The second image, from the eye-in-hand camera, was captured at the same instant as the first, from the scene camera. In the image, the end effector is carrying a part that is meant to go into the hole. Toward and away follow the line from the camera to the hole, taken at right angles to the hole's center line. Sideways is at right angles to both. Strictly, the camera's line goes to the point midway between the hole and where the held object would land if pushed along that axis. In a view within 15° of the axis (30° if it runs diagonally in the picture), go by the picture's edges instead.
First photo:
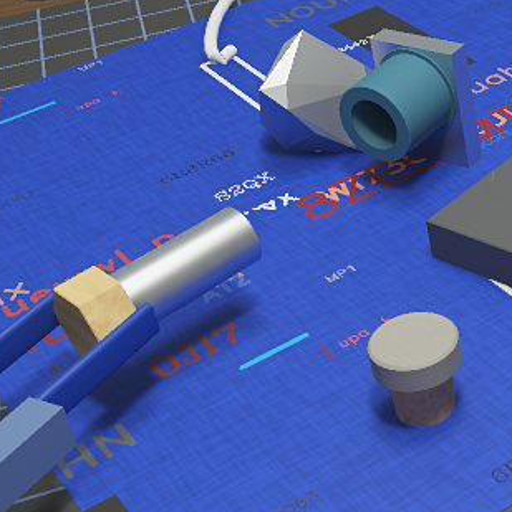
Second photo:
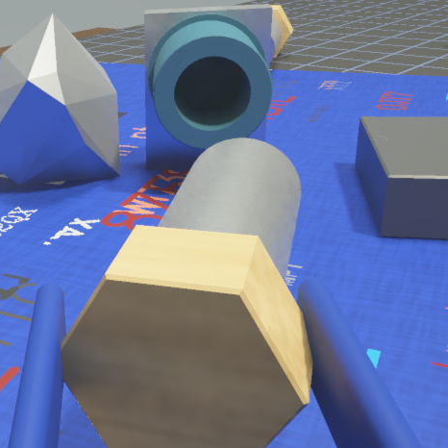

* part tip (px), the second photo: (242, 191)
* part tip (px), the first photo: (242, 234)
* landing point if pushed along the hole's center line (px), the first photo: (376, 127)
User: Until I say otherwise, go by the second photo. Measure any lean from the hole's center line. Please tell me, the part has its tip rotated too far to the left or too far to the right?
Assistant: Too far to the right.
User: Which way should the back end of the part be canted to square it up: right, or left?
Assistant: It should be canted right.
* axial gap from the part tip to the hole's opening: 83 mm
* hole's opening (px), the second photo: (212, 94)
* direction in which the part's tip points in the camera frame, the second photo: [0.36, -0.40, 0.84]
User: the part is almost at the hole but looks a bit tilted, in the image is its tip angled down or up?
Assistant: its tip is angled up.
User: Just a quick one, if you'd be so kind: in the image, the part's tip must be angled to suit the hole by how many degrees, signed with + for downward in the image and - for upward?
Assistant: +2°
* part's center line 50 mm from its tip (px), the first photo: (124, 303)
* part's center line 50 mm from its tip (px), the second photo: (197, 311)
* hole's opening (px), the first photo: (373, 124)
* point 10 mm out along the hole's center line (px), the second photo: (214, 102)
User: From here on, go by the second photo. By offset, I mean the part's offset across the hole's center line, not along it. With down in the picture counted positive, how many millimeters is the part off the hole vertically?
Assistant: 1 mm
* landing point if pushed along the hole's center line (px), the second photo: (215, 97)
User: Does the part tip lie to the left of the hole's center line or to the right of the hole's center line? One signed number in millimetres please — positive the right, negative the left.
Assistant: 1
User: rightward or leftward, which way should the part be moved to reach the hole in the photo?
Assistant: leftward
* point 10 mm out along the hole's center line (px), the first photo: (359, 136)
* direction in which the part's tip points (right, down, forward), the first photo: [0.66, -0.45, 0.60]
